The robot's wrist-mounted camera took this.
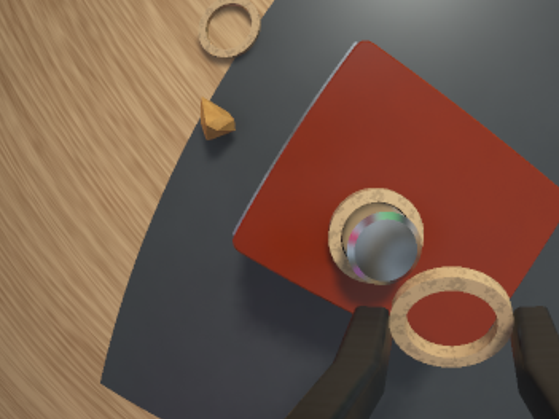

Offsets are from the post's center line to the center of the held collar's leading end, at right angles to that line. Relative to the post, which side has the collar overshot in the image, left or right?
Right
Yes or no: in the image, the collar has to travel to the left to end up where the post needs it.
Yes
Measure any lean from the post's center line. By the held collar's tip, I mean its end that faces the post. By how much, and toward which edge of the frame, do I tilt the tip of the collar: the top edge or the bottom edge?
16° toward the bottom edge
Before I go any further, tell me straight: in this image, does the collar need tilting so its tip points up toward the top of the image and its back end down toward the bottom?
No
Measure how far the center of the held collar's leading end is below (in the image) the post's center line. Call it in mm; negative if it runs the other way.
13
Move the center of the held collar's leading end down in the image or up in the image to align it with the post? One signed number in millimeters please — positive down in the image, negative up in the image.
-13
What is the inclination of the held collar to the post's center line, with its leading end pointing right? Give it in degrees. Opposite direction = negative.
19
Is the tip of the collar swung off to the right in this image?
Yes.
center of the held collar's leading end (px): (451,315)
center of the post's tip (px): (386,250)
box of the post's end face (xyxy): [354, 219, 417, 281]
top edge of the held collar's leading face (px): (451,266)
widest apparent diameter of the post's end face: 64 px
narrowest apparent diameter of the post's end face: 60 px
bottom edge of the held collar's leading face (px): (451,355)
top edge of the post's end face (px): (384,219)
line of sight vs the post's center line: 20°
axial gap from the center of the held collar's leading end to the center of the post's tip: 23 mm
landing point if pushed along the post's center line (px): (427,286)
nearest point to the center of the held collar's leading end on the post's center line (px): (403,275)
